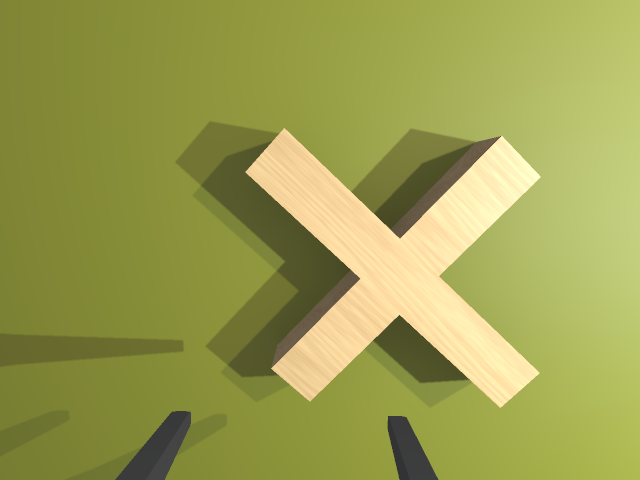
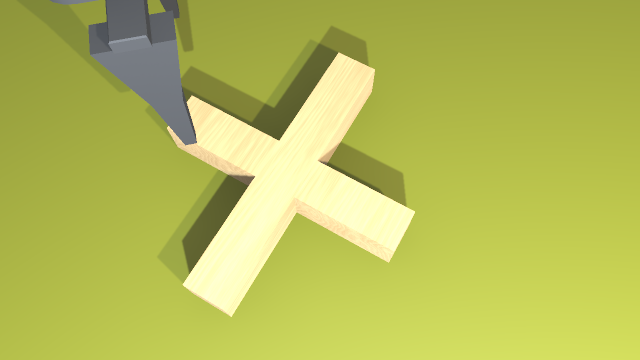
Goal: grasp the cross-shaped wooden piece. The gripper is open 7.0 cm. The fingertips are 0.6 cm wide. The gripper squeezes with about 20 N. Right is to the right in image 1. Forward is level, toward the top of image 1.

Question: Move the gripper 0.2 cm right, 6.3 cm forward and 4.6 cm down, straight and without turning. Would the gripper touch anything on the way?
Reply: Yes

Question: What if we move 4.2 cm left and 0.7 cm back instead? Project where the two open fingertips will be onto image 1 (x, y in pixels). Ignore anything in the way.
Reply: (75, 433) and (270, 438)

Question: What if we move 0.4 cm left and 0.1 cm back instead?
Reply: (180, 418) and (377, 422)

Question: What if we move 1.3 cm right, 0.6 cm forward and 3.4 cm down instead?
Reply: (245, 354) and (402, 358)

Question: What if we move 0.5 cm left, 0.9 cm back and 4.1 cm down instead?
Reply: (213, 377) and (360, 380)
